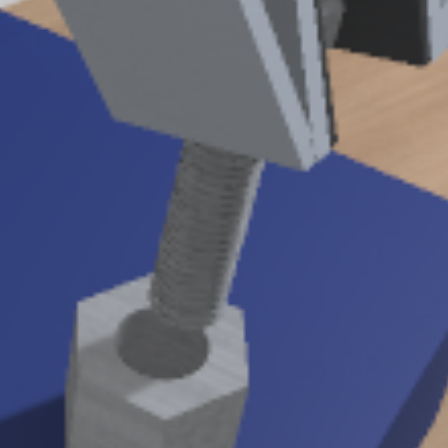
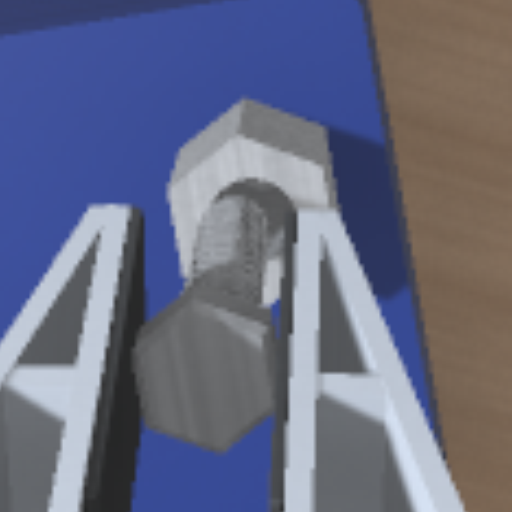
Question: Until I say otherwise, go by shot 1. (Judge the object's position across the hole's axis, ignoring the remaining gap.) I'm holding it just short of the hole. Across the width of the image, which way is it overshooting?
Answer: To the right.
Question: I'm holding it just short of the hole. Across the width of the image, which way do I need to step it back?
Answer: To the left.
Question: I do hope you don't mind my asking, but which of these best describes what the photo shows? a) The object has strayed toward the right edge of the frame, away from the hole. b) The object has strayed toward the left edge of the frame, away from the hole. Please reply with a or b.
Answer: a
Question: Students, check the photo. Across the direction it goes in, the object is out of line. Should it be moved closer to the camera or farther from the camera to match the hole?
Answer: Closer
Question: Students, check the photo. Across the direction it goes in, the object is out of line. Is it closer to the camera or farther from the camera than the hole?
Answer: Farther
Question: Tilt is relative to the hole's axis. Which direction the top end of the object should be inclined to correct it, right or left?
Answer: It should be inclined to the left.
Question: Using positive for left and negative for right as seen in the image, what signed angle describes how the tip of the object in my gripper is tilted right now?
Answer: 2°
